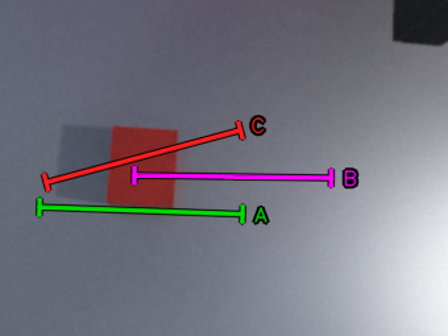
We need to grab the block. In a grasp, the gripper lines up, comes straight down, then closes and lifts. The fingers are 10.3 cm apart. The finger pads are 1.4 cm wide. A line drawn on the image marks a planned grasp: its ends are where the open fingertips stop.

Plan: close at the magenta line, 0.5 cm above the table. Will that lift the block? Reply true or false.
false
